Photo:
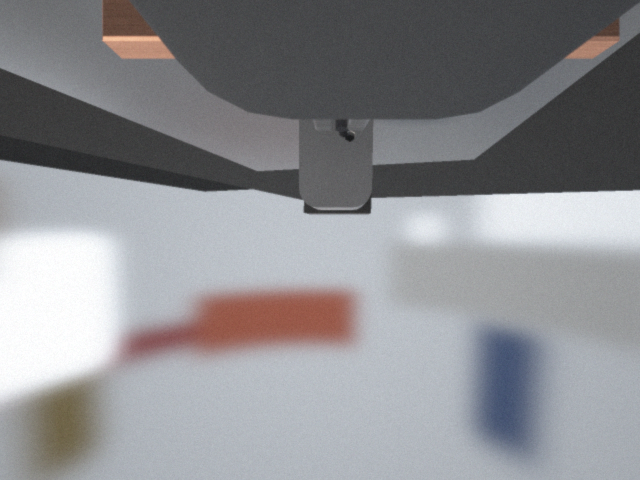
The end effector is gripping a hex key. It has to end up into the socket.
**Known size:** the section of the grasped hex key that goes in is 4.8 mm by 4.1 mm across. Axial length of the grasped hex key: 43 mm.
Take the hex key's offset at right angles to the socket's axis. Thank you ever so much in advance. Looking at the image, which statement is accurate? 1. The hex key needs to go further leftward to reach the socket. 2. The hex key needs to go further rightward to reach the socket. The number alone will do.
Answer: 2
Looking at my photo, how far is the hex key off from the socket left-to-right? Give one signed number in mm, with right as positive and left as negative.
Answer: -3.3 mm
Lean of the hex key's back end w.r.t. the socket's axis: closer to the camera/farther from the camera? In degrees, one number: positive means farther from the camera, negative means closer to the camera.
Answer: 2
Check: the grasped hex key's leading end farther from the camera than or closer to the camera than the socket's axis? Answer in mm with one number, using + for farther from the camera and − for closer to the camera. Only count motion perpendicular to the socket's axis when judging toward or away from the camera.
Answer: 1.2
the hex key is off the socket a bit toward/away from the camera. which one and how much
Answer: away, 1.2 mm
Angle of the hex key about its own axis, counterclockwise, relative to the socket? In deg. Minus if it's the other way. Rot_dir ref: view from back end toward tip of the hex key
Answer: 1
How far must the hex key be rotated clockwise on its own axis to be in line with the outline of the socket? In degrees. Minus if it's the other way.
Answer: 1
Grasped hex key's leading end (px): (343, 133)
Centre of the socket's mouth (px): (350, 136)
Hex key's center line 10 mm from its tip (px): (343, 124)
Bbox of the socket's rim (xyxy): [345, 131, 354, 141]
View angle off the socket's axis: 18°
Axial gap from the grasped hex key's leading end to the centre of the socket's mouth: 1.6 mm
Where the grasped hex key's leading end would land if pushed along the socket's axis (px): (343, 134)
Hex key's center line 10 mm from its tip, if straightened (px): (343, 125)
